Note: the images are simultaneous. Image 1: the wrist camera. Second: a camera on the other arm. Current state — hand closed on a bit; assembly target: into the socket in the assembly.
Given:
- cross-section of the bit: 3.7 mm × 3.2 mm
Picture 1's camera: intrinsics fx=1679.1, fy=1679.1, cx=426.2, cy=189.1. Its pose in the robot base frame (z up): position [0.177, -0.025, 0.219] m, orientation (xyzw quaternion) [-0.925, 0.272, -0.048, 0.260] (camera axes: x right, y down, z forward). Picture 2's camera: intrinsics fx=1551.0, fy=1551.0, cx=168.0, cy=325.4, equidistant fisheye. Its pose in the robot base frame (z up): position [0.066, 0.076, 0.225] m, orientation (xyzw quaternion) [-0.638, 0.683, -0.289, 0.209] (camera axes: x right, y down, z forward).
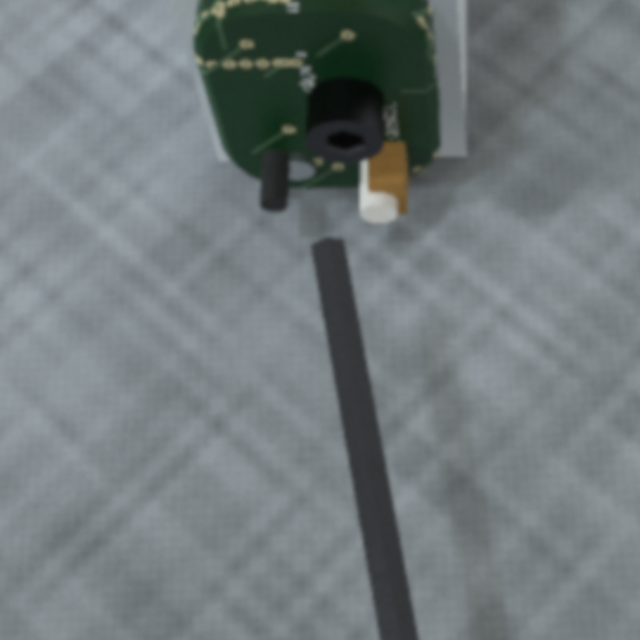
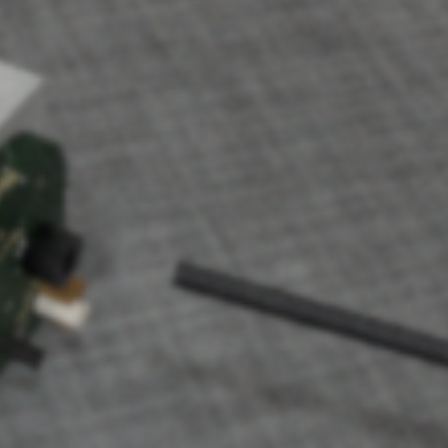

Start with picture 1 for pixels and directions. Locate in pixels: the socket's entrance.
[344, 142]
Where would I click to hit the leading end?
[327, 244]
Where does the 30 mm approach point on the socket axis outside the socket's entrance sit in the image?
[334, 409]
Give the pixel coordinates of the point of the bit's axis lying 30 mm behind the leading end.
[382, 545]
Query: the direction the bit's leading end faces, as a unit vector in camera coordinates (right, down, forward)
[-0.19, -0.86, 0.47]
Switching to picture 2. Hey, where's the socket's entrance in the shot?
[69, 262]
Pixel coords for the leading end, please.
[175, 273]
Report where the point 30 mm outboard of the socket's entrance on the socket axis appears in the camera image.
[267, 347]
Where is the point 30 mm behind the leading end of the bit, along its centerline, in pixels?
[395, 338]
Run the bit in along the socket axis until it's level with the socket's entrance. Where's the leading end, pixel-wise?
[69, 228]
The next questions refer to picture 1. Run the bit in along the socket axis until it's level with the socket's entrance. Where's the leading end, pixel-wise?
[333, 106]
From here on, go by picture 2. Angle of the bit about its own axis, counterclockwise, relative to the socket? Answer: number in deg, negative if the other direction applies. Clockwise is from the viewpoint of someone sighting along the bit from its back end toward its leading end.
-3
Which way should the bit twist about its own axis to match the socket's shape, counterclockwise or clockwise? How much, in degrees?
Counterclockwise, 3°
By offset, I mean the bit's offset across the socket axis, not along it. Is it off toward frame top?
Yes
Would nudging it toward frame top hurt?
Yes
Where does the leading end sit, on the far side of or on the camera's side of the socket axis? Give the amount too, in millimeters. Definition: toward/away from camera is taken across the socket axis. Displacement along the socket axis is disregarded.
Camera's side, 5.5 mm
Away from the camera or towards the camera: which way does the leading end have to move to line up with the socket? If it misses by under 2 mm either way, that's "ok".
Away
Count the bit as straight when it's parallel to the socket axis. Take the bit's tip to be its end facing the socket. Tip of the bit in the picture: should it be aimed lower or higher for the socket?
higher
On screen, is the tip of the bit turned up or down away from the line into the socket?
down
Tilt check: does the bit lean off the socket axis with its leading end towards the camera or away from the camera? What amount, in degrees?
Towards, 9°
